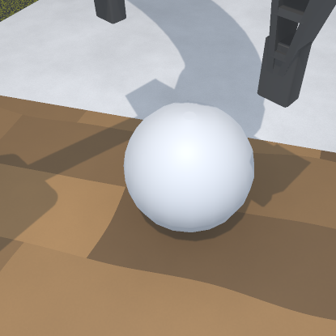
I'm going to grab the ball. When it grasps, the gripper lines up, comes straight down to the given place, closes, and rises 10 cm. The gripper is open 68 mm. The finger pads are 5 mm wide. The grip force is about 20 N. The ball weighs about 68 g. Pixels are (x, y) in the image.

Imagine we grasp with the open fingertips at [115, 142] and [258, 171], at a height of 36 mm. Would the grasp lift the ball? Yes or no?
Yes
